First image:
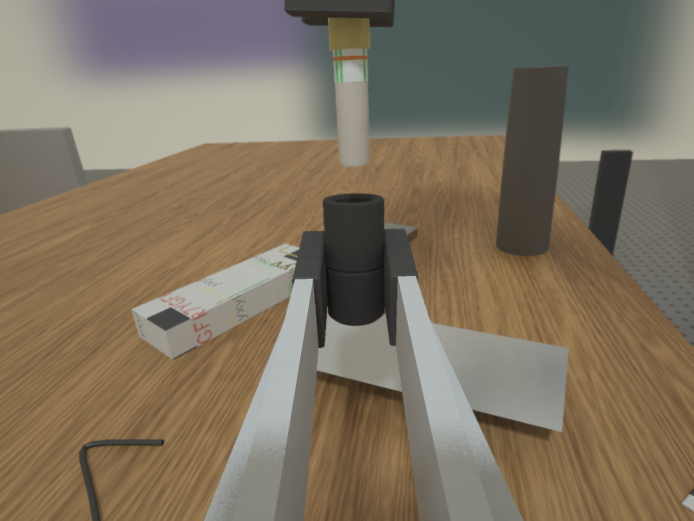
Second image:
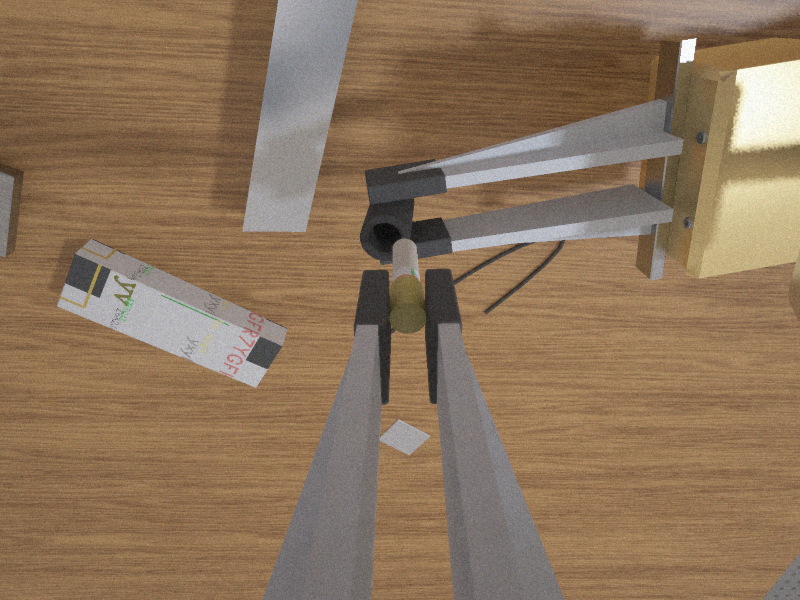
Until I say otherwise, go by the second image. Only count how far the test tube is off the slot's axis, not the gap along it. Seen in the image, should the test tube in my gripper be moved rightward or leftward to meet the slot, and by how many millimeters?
Leftward, 7.5 mm
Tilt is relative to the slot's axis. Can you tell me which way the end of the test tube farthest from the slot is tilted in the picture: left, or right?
Right
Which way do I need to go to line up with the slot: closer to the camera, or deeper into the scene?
Deeper into the scene.
